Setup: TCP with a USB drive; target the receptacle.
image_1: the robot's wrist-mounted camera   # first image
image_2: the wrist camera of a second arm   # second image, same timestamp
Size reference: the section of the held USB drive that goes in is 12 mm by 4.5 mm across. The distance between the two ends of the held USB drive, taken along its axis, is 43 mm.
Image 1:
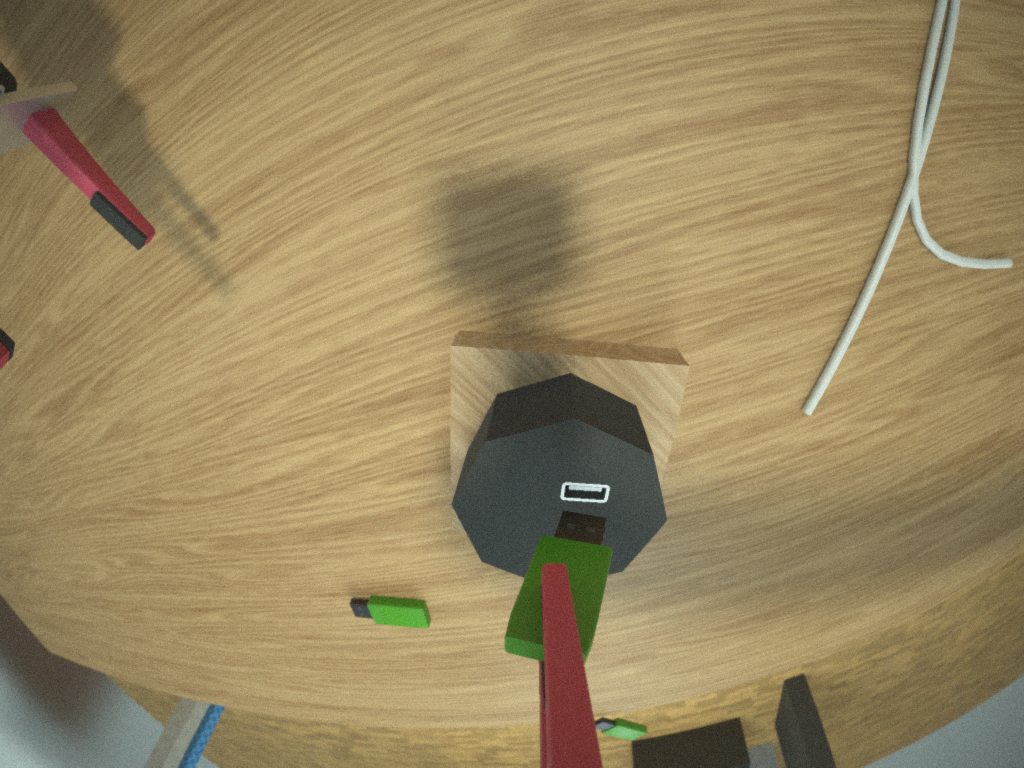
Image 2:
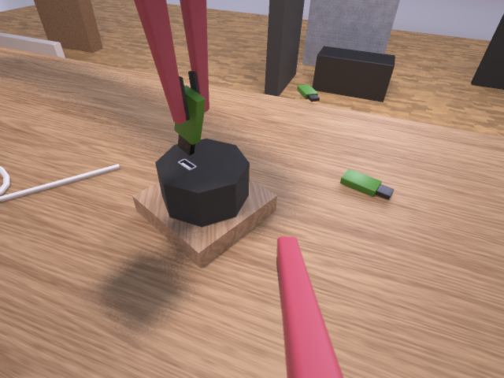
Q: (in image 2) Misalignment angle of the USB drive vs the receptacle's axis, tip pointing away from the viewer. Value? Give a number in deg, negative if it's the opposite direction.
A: 9.0

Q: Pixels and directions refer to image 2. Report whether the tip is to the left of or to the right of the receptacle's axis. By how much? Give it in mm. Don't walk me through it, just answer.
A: right, 0.4 mm

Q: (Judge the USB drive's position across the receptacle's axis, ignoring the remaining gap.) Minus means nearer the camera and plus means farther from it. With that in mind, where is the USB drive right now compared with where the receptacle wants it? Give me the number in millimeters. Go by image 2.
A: -0.9 mm

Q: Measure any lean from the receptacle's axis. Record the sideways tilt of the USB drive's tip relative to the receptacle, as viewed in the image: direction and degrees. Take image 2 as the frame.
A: Left, 9.6°

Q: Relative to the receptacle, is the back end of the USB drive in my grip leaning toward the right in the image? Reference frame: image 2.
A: Yes

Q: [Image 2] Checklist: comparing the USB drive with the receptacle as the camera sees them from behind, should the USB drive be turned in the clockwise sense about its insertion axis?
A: Yes
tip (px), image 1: [584, 519]
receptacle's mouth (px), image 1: [585, 492]
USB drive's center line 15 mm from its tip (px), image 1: [573, 558]
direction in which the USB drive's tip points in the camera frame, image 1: [0.30, -0.43, 0.85]
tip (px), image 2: [185, 149]
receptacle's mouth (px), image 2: [187, 164]
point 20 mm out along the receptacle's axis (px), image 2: [184, 139]
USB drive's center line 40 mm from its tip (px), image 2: [191, 98]
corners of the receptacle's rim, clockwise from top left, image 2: [179, 162], [184, 159], [195, 166], [189, 169]
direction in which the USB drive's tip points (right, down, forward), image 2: [-0.23, 0.67, 0.70]
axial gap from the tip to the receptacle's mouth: 12.5 mm
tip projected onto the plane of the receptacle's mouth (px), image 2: [187, 165]
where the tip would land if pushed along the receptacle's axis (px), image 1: [582, 491]
